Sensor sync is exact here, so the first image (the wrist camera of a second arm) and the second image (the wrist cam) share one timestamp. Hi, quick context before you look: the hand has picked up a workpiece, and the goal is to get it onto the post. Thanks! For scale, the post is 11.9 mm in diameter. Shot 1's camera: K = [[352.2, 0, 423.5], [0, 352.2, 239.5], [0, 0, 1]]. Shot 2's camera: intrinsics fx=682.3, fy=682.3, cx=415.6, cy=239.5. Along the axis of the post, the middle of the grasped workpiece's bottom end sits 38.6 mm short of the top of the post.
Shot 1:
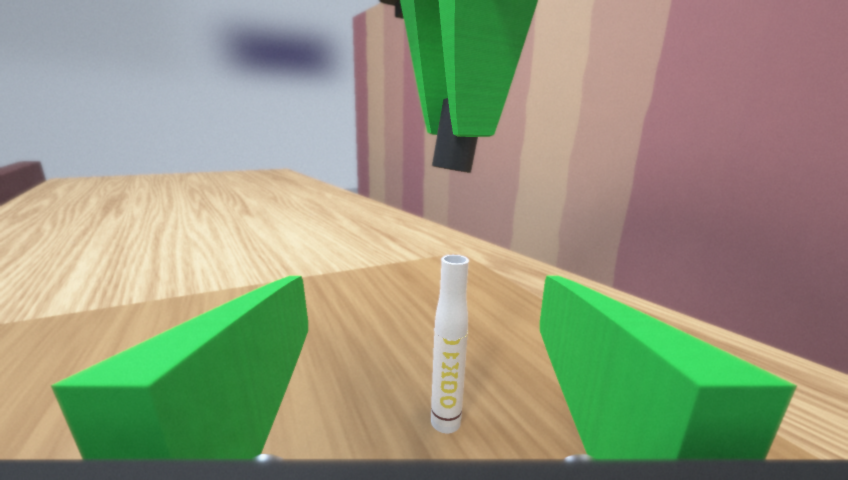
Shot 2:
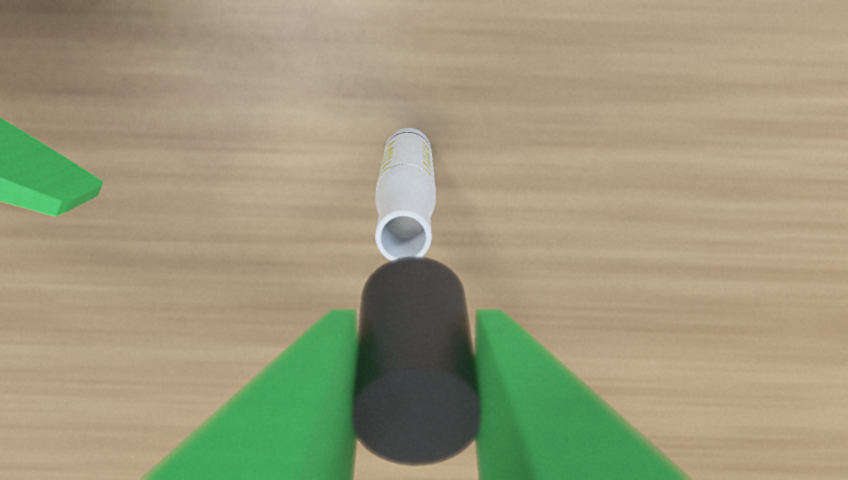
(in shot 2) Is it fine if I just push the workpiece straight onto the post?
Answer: Not yet. Swing the workpiece's tail end 10° toward the camera, pivoting on its leading end. Shift the workpiece 0.22 cm left and 0.30 cm away from the camera. Then guide it straight on.
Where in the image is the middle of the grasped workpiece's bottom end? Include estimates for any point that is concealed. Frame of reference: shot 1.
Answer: [451, 169]
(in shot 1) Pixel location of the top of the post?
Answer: [455, 259]
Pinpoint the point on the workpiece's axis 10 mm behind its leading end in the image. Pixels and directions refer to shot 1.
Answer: [455, 144]
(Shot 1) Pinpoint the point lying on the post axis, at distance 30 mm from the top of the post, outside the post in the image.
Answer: [459, 191]
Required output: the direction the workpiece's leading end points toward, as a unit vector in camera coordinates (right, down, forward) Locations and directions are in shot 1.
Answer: [-0.17, 0.97, 0.20]
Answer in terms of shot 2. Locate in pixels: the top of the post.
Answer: [403, 237]
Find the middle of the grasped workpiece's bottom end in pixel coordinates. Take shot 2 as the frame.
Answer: [413, 299]
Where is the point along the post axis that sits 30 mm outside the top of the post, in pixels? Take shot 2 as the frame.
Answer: [400, 294]
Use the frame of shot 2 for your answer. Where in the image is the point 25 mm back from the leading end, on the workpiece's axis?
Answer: [417, 413]
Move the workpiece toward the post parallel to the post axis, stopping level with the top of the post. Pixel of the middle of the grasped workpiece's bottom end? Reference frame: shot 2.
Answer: [414, 224]
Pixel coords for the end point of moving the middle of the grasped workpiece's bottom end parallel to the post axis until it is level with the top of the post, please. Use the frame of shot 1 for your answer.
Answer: [446, 258]
